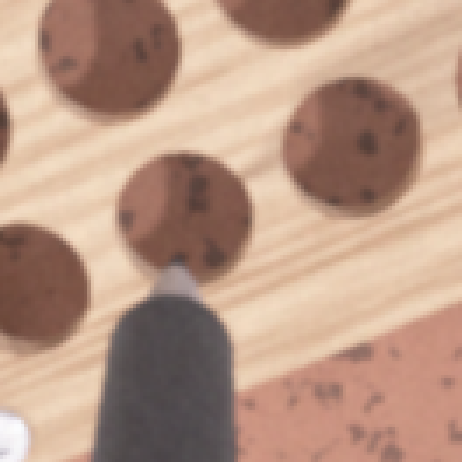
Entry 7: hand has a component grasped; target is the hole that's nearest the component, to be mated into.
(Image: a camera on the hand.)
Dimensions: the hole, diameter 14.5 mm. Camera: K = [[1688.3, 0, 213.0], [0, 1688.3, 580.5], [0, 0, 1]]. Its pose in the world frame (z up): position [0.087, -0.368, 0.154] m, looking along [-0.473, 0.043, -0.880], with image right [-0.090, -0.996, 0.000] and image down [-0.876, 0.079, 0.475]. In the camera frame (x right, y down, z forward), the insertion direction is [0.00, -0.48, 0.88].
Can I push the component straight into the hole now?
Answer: Yes. It's lined up and straight, so slide it straight in.
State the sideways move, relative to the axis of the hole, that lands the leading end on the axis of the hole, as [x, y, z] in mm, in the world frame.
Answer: [-0.5, -0.5, 0.0]
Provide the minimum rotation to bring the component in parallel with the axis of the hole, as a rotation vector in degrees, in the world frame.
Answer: [0, 0, 0]
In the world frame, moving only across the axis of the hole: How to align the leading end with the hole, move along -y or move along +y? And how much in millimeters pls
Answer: 0 mm
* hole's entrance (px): (184, 221)
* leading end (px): (176, 262)
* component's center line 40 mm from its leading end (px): (166, 428)
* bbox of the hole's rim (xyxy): [114, 151, 255, 289]
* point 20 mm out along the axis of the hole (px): (181, 284)
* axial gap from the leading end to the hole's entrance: 15 mm
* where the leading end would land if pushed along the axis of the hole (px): (179, 217)
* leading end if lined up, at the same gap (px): (182, 267)
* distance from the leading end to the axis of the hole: 1 mm
